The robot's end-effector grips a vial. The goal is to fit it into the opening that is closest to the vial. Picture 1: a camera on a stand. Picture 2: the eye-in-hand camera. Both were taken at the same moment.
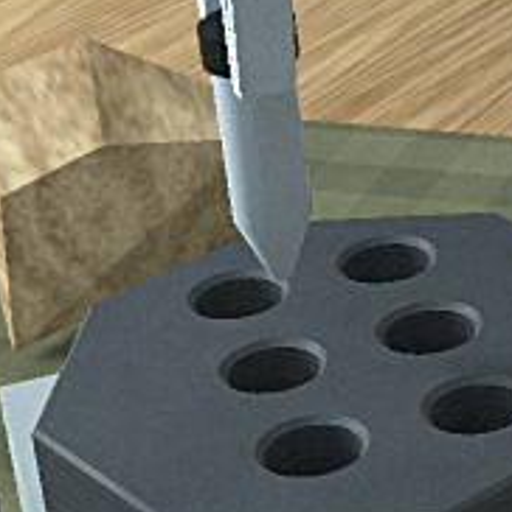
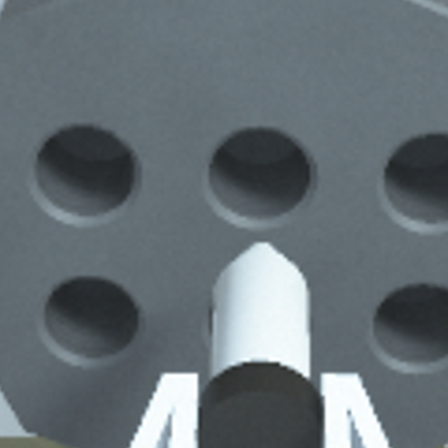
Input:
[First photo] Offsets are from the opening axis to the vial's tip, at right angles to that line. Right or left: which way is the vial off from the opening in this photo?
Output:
It's off to the right.
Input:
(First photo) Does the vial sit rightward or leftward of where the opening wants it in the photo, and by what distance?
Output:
Rightward, 3.1 mm
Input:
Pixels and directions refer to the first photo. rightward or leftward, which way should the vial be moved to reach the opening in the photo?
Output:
leftward
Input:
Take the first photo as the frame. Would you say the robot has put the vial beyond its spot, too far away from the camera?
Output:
Yes
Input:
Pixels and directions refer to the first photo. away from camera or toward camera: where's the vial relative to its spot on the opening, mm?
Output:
away from camera, 0.9 mm
